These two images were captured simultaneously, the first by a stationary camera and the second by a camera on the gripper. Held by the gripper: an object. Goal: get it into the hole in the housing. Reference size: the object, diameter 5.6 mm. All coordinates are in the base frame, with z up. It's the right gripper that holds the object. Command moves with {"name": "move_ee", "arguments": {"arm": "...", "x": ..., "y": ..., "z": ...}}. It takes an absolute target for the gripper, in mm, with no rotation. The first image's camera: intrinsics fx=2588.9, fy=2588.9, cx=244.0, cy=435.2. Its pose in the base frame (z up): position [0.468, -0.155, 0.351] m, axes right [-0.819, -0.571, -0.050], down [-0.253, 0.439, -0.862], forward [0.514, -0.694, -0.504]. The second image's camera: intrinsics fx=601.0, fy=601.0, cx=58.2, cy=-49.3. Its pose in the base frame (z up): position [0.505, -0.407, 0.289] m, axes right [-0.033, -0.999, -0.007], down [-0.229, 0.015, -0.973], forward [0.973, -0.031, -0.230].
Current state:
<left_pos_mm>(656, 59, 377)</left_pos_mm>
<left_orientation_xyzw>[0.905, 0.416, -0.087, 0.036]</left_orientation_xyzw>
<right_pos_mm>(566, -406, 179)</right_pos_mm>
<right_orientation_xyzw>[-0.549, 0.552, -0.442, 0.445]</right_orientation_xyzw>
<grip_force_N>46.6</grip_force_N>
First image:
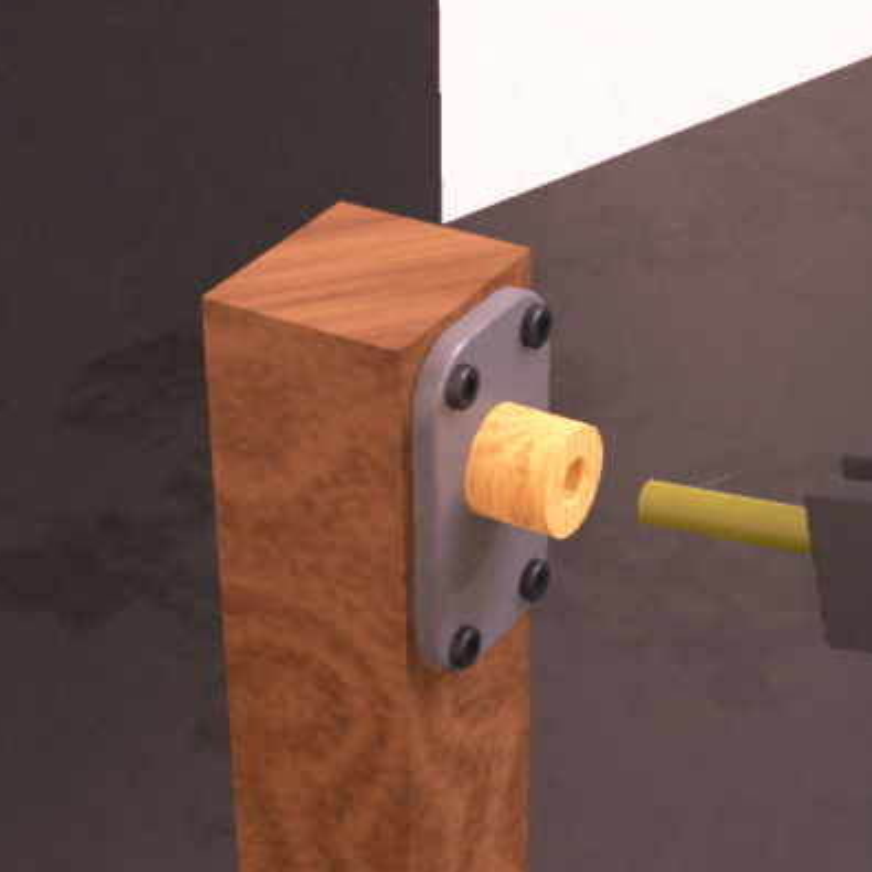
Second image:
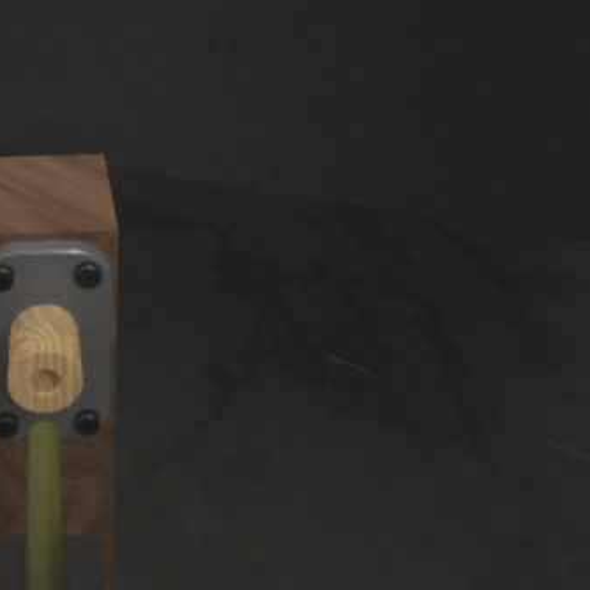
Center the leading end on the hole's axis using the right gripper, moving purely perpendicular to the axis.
{"name": "move_ee", "arguments": {"arm": "right", "x": 566, "y": -406, "z": 178}}

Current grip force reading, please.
46.6 N

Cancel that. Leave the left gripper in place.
{"name": "move_ee", "arguments": {"arm": "left", "x": 656, "y": 59, "z": 377}}
